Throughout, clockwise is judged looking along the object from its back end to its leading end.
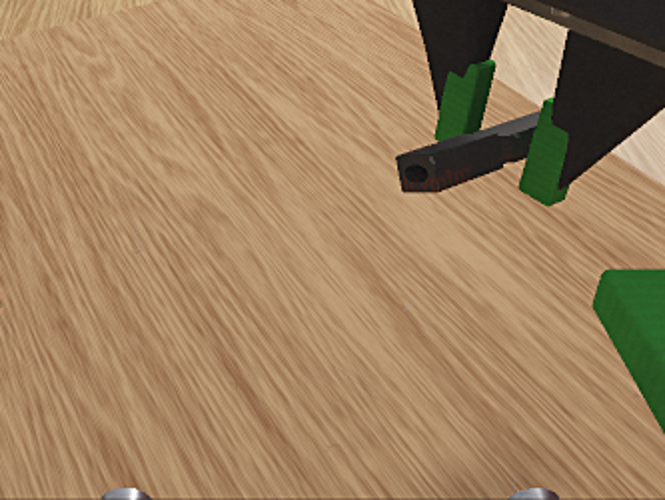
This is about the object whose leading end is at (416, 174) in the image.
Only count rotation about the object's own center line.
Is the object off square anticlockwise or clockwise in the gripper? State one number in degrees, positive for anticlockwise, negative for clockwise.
-29.1

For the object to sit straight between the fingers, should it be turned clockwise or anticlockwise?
Anticlockwise
